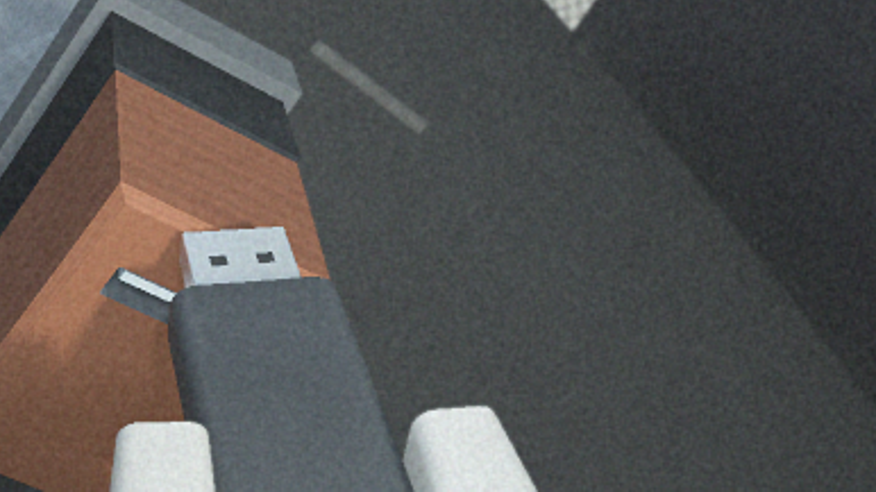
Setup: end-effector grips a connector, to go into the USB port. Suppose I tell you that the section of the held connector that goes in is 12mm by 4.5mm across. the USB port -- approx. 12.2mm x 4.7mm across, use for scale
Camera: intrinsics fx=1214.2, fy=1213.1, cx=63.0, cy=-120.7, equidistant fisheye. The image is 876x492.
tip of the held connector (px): [231, 243]
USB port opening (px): [152, 299]
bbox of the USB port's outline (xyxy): [98, 266, 206, 331]
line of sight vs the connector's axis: 40 degrees
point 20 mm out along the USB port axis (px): [161, 413]
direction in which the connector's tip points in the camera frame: [-0.07, -0.36, 0.93]
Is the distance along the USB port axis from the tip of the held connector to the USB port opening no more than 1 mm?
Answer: yes
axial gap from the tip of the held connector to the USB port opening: 0.7 mm
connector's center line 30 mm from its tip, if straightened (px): [262, 421]
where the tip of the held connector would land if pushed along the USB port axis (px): [230, 240]
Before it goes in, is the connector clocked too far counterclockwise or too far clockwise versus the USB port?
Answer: counterclockwise
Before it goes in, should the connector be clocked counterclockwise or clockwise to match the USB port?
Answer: clockwise
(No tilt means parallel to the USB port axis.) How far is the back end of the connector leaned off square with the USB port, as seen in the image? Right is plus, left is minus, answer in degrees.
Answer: 4°
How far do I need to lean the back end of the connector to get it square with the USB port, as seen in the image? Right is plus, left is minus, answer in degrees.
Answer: -4°
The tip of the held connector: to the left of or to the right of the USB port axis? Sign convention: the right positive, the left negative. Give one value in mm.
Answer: 9.9
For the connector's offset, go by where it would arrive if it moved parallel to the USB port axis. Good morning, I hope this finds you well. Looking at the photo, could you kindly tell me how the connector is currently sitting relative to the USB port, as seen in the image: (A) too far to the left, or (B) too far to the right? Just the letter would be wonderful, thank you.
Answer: B
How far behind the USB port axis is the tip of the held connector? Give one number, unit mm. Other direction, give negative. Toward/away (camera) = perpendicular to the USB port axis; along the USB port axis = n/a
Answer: -7.3
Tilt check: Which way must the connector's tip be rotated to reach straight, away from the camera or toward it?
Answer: The tip must be rotated 4° away from the camera.
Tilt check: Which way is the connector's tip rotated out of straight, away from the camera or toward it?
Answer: The tip is rotated 4° toward the camera.
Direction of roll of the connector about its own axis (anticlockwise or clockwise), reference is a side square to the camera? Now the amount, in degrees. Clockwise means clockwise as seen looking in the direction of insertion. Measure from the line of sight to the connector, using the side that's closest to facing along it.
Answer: clockwise, 17 degrees
